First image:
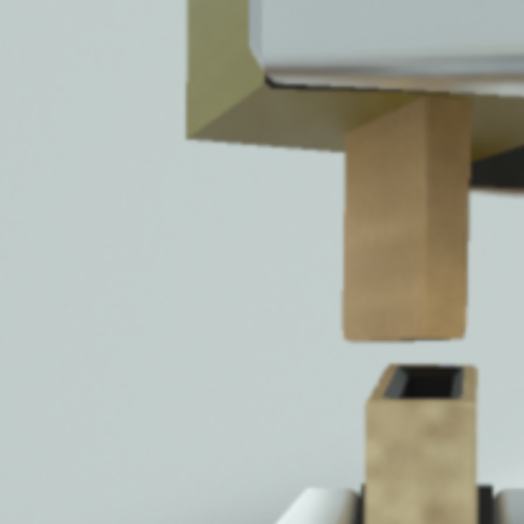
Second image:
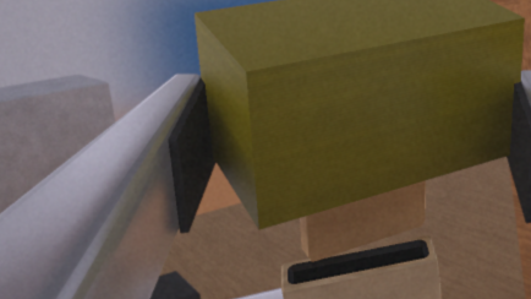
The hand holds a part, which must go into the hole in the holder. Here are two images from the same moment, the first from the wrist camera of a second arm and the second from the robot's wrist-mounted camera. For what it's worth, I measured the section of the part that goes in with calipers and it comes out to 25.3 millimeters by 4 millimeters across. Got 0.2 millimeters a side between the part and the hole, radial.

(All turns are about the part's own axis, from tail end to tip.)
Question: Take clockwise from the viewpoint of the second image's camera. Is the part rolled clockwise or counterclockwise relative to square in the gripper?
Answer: counterclockwise
